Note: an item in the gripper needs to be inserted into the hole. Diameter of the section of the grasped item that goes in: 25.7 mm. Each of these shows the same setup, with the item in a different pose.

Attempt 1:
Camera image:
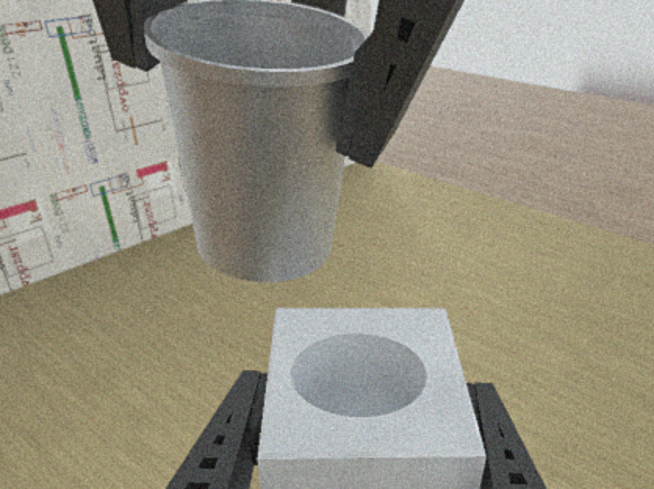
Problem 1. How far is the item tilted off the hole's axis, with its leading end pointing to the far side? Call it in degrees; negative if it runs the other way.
7
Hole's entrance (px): [359, 371]

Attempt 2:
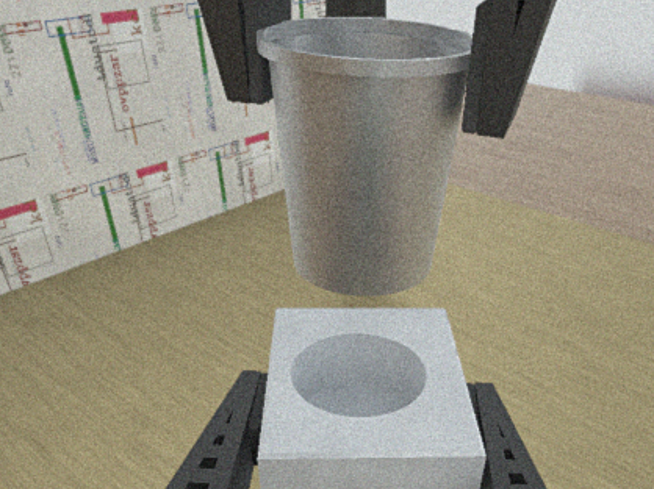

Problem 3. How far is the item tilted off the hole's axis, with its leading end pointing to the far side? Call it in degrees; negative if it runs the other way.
0
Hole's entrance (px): [359, 371]

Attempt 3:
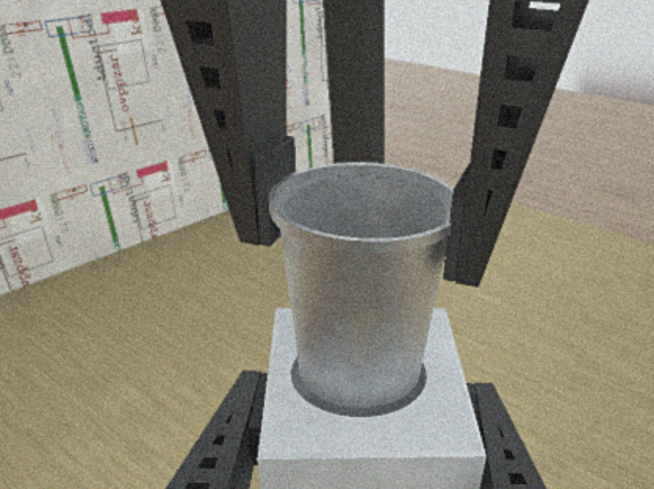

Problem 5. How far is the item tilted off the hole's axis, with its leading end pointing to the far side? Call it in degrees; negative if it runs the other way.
1
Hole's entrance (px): [359, 371]

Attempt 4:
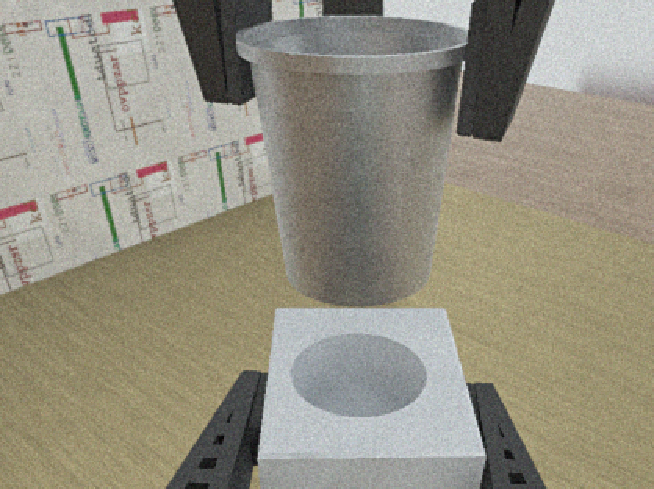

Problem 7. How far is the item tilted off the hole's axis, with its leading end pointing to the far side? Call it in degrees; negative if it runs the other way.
-1
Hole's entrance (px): [359, 371]

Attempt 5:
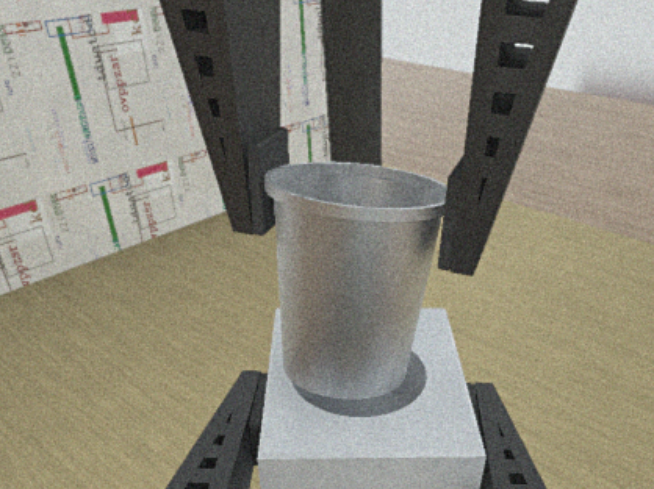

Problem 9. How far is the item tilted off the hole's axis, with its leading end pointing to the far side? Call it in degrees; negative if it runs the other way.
-8
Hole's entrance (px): [359, 371]
